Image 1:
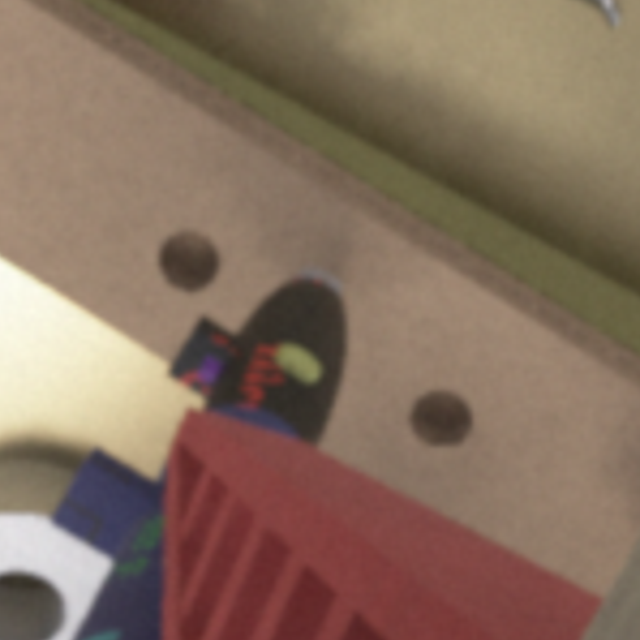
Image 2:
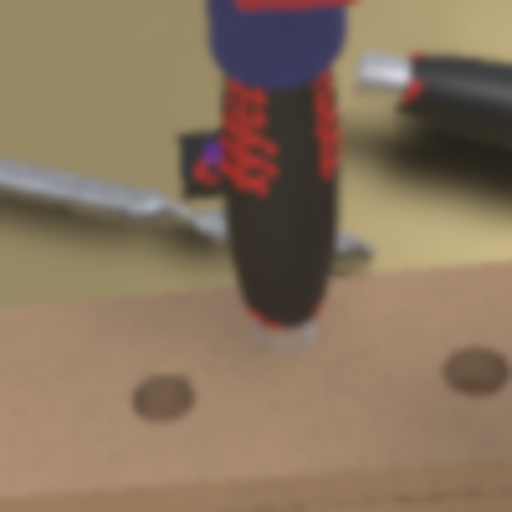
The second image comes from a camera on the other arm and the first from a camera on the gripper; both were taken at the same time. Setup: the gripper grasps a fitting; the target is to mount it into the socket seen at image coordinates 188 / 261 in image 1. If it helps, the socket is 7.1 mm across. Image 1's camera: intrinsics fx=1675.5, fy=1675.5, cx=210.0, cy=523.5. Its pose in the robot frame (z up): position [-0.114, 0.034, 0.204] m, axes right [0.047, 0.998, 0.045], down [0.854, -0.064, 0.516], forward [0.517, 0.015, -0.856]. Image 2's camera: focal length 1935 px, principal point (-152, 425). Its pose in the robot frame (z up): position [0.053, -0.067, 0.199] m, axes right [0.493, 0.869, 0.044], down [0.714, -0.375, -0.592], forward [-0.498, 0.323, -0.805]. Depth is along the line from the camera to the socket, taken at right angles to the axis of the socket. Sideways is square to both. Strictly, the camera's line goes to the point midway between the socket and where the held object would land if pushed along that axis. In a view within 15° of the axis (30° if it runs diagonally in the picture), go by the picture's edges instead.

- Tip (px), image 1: (314, 295)
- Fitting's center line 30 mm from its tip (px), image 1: (271, 398)
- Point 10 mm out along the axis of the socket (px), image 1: (171, 285)
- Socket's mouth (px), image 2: (163, 397)
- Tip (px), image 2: (284, 332)
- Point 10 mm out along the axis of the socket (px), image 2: (155, 342)
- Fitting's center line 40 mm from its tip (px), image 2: (278, 88)
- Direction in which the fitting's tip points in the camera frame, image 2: [0.20, 0.54, 0.82]
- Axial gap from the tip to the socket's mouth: 2.9 mm
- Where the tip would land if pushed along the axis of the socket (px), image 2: (285, 349)
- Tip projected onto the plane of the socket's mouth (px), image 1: (317, 288)
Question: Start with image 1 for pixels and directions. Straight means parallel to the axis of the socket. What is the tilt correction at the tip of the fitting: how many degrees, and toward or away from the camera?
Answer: 3.3° away from the camera
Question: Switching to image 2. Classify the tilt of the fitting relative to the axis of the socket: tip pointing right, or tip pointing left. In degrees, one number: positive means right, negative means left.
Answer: -0.6
